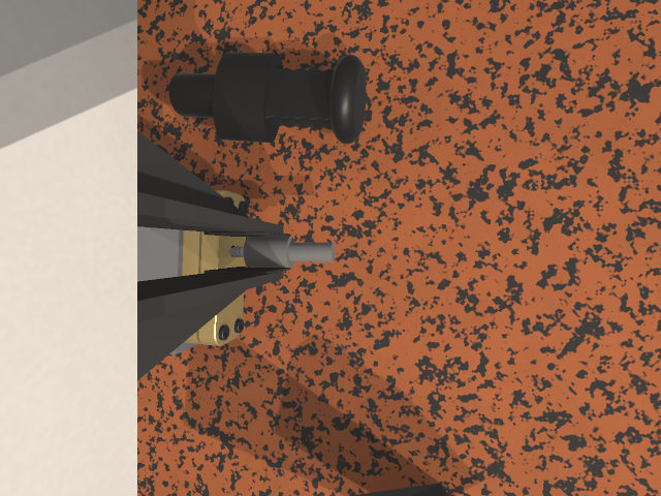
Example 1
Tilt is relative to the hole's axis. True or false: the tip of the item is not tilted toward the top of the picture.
True

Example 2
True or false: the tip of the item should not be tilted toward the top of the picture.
False

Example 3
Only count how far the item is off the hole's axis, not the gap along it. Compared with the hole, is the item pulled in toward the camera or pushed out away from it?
Pulled in

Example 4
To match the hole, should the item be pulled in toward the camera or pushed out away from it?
Pushed out
